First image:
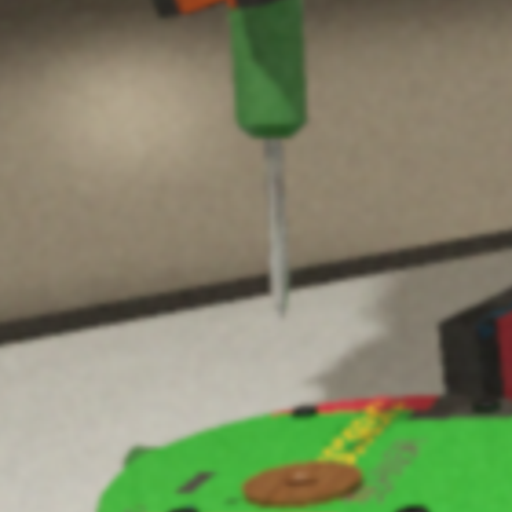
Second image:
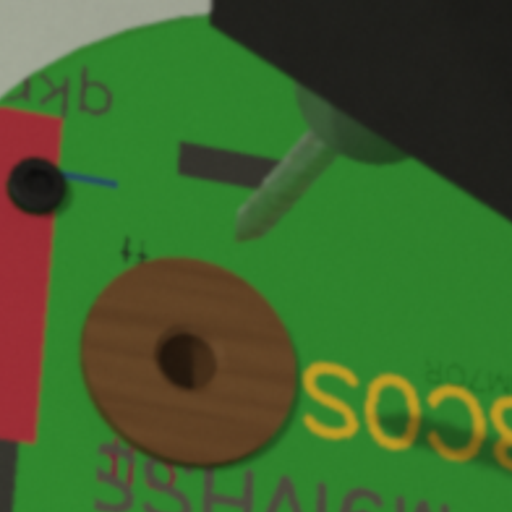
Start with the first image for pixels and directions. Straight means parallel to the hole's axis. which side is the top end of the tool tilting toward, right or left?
right

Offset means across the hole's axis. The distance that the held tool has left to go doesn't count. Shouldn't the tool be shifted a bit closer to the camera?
No
